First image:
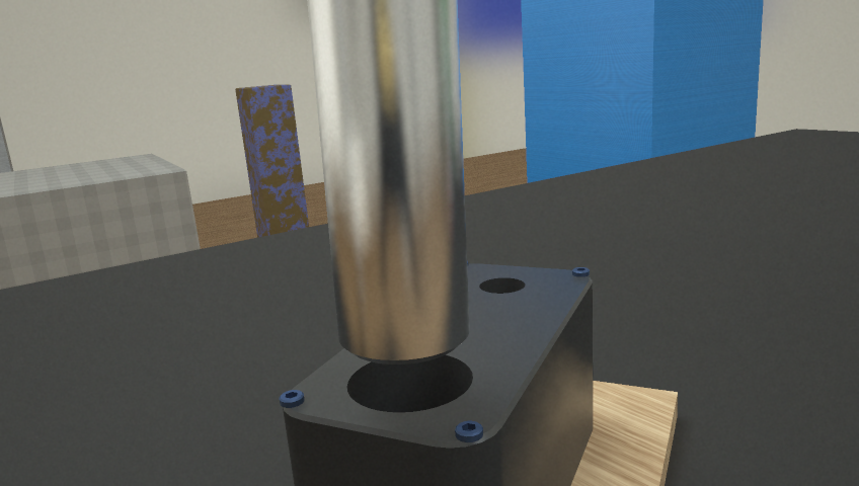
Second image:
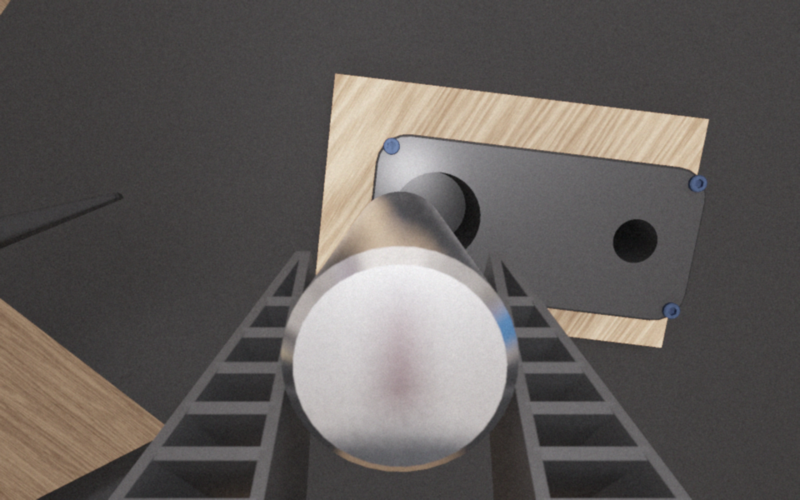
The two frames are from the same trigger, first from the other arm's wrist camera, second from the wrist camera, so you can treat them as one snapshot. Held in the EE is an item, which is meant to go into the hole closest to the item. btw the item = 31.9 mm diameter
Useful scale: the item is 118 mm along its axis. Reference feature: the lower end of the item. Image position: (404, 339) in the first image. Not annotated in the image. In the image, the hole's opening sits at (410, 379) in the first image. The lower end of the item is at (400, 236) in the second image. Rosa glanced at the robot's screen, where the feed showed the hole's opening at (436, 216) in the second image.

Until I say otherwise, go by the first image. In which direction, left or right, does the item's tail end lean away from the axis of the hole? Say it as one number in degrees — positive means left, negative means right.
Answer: -1.4

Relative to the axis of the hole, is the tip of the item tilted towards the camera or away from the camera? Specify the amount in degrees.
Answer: 0.4° towards

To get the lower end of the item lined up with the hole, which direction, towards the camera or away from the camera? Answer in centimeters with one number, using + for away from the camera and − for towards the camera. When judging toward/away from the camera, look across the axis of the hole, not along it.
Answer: 1.46

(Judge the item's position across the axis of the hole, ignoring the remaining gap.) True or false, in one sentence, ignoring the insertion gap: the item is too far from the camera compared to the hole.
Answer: False, it is not too far from the camera.
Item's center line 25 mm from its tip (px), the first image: (398, 240)
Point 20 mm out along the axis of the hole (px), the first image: (403, 311)
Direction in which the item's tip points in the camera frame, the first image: [0.05, 0.96, 0.26]
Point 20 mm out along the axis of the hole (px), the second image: (439, 222)
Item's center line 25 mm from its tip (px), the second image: (400, 248)
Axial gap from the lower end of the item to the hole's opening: 1.85 cm
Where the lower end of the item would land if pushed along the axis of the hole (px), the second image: (400, 230)
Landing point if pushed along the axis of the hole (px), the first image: (410, 406)

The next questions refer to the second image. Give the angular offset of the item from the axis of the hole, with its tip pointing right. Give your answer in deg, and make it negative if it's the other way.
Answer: -0.9
